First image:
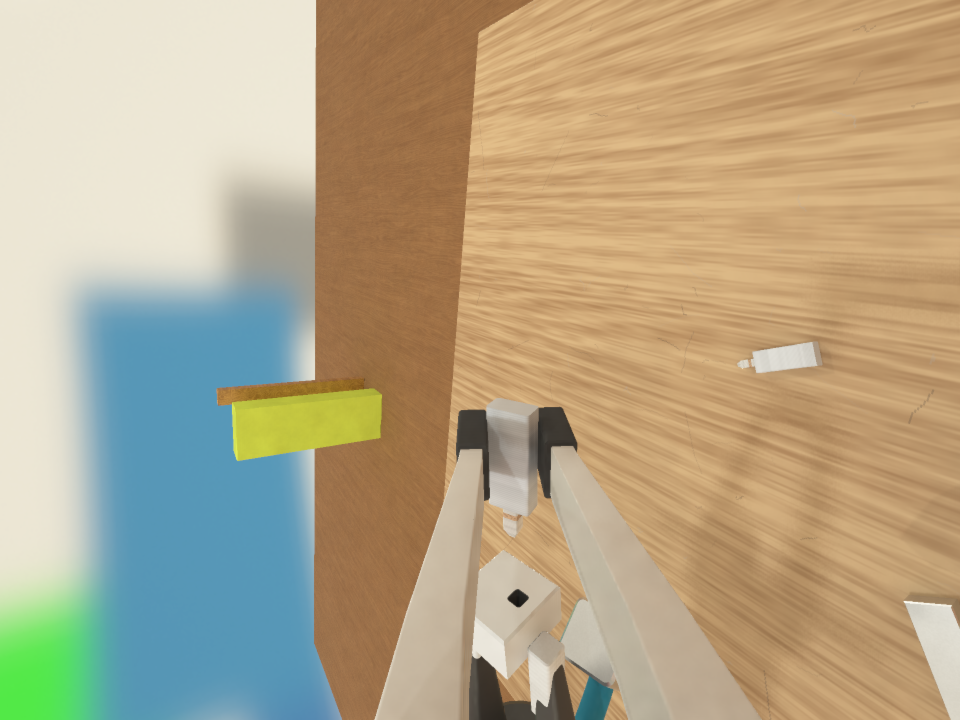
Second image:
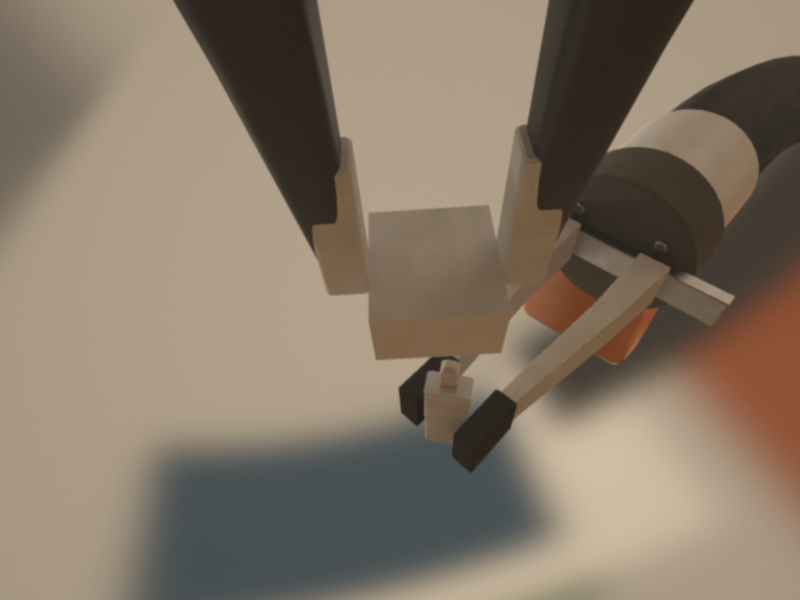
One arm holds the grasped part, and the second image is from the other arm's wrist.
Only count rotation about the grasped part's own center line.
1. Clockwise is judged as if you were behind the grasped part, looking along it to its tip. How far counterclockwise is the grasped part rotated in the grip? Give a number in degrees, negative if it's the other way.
-32
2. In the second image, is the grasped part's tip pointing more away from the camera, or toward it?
Toward
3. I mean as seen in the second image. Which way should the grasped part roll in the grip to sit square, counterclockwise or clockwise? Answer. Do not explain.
Clockwise
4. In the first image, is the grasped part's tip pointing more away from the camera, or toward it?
Away
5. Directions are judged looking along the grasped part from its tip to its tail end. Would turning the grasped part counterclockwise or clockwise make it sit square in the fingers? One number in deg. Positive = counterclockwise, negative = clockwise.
-32
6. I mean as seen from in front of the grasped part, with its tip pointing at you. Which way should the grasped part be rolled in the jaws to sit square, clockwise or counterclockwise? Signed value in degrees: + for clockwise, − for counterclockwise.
+32
